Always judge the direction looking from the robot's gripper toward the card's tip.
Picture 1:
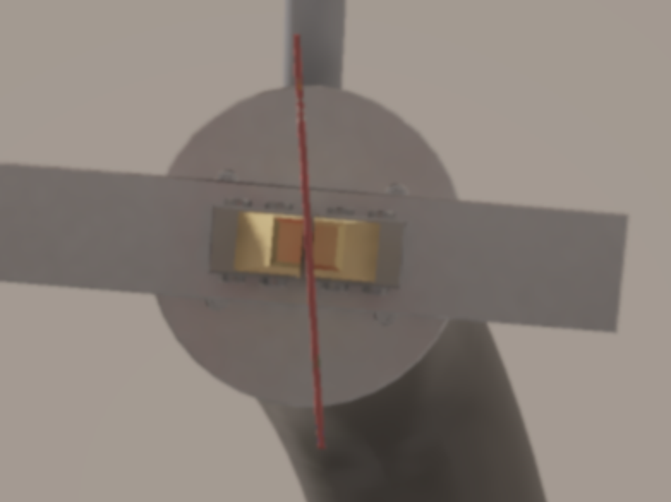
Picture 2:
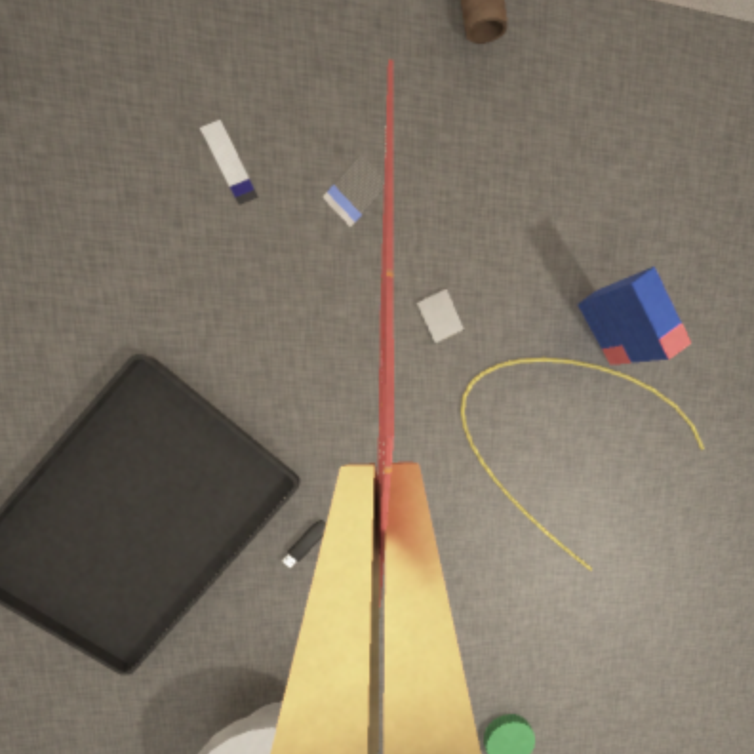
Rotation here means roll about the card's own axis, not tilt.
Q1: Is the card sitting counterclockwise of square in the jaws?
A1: No

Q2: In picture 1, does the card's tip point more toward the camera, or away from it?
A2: Toward

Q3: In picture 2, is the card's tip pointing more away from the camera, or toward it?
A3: Away
